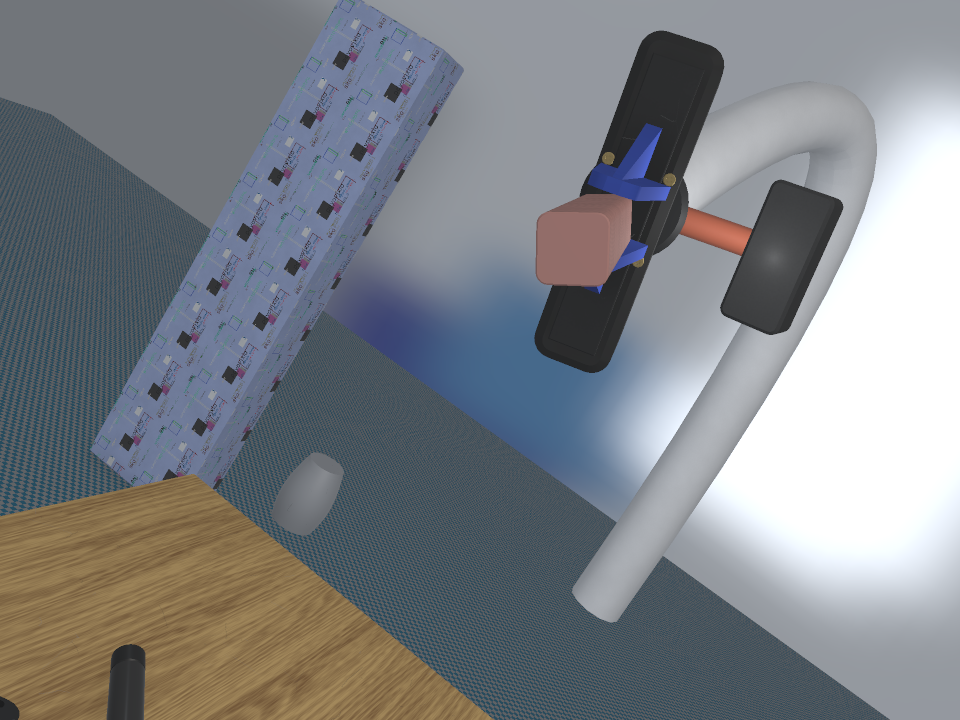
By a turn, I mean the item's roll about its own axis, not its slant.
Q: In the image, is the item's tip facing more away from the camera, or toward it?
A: toward

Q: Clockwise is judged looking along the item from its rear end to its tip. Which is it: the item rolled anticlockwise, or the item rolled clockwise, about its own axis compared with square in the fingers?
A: clockwise

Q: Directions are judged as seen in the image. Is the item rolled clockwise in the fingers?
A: no

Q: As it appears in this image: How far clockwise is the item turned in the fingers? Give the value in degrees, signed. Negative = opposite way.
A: -18
